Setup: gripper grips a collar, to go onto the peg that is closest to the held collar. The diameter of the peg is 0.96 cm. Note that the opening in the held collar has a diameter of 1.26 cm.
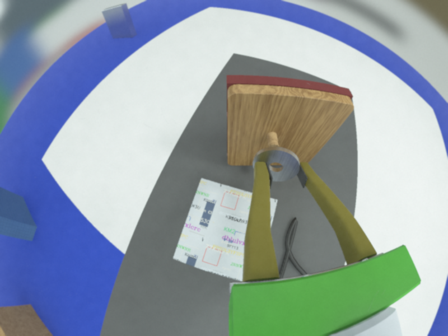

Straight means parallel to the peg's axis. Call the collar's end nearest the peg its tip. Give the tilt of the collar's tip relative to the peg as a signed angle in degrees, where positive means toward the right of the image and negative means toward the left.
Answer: +10°
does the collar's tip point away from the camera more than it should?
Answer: yes
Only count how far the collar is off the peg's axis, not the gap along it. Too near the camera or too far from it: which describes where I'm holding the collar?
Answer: Too near the camera.
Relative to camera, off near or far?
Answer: Near
